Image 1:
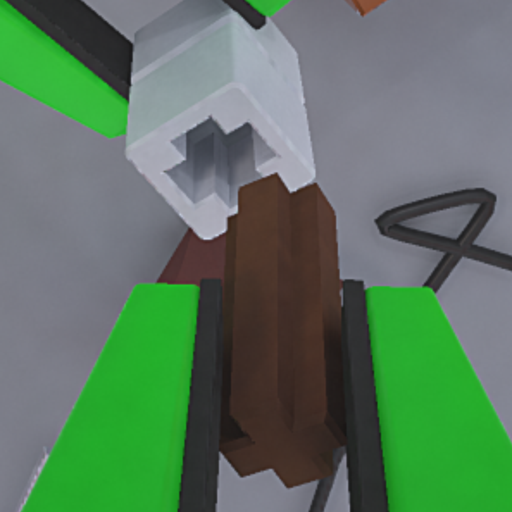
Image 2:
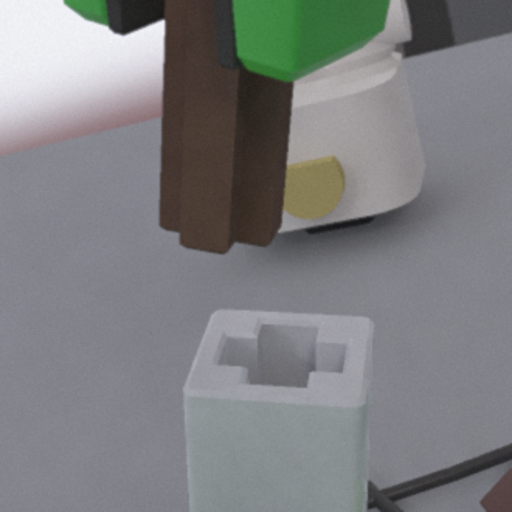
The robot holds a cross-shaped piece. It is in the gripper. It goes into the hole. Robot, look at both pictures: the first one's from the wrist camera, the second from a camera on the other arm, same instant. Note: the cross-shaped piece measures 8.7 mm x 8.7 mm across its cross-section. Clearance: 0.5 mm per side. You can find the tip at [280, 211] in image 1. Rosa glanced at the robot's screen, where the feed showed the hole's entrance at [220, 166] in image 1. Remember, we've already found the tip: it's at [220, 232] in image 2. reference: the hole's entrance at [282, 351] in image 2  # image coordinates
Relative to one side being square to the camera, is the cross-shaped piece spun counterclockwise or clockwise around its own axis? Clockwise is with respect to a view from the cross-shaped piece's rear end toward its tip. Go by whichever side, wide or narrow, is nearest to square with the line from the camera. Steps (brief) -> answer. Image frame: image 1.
Across its tip, its midline runs from [241, 226] to [320, 195]
Square to the camera, that would run from [236, 210] to [325, 211]
So it's rolled about 27° counterclockwise
Final answer: Counterclockwise

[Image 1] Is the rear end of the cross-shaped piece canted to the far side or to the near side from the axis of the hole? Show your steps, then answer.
Tip at [280, 211]
20 mm back along its center line: [282, 385]
If it were straight, that would be at [298, 374]
The difference has a component of 11.5 px to the far side
At about 10.0 px/mm, that's 11.5 / 10.0 = 1.2 mm
Its rear end leans asin(1.2 / 20) = 3° that way, so its tip points to the near side
Final answer: Far side

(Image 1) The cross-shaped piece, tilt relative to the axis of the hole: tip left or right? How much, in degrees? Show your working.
Tip at [280, 211]
20 mm back along its center line: [282, 385]
If it were straight, that would be at [298, 374]
The difference has a component of 16.8 px left
At about 13.53 px/mm, that's 16.8 / 13.53 = 1.2 mm
Its rear end leans asin(1.2 / 20) = 3° that way, so its tip points right
Final answer: 3° right

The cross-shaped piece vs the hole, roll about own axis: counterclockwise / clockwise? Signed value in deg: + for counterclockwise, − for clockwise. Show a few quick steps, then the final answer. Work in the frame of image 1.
Across its tip, its midline runs from [241, 226] to [320, 195]
Matched to the hole, that would run from [244, 229] to [318, 192]
So it's rolled about 7° clockwise
Final answer: -7

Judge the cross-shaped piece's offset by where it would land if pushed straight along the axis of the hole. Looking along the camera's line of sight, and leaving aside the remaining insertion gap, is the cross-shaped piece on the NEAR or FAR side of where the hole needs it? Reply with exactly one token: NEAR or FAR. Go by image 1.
NEAR

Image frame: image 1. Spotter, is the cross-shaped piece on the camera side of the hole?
Yes

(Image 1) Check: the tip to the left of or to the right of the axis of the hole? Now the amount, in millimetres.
5.2 mm right

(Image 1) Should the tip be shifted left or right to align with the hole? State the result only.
Left

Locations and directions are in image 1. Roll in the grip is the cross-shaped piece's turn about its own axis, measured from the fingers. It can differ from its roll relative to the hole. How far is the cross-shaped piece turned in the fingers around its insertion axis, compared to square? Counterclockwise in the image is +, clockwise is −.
27°

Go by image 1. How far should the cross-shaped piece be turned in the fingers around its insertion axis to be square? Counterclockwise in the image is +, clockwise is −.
-27°

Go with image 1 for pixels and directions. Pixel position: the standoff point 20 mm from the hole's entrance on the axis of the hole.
[226, 306]

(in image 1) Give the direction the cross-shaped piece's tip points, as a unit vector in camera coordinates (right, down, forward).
[0.07, -0.54, 0.84]

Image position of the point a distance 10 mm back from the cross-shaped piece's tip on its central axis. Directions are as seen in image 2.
[227, 105]

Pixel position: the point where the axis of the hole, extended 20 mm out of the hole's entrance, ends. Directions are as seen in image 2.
[281, 104]

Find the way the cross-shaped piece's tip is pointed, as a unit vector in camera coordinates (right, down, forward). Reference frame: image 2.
[-0.04, 0.88, 0.48]

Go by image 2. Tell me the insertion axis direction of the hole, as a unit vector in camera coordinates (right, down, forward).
[0.05, 0.88, 0.48]

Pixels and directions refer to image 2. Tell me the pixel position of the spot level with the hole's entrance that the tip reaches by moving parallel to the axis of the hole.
[223, 336]

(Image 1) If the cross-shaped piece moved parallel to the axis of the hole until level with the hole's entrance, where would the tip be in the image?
[274, 152]
